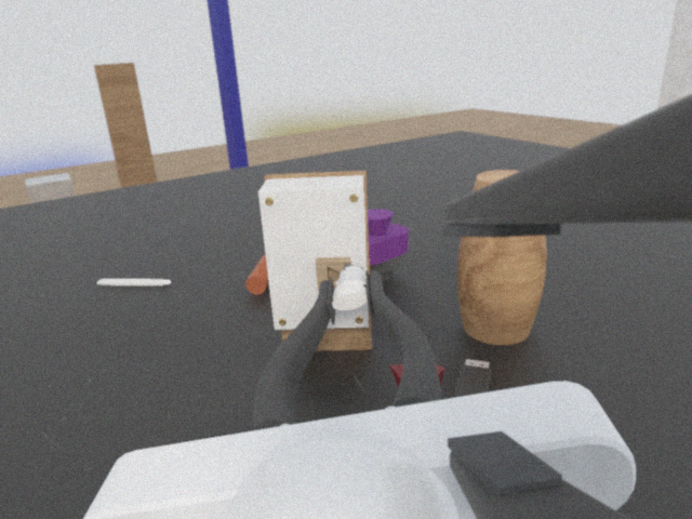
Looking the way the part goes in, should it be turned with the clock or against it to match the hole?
With it
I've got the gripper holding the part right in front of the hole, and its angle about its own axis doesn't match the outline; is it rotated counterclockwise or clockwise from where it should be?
It's rotated 14° counterclockwise from where it should be.
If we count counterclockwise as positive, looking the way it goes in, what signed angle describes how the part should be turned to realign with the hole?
-14°
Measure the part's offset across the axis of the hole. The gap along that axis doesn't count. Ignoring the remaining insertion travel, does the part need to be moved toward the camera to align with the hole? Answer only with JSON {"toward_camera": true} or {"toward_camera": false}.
{"toward_camera": false}
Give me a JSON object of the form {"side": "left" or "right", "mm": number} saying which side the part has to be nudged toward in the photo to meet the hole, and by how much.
{"side": "left", "mm": 10.3}
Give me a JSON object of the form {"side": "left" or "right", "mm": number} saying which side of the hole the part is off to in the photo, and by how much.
{"side": "right", "mm": 10.3}
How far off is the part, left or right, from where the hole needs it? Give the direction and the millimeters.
10.3 mm right
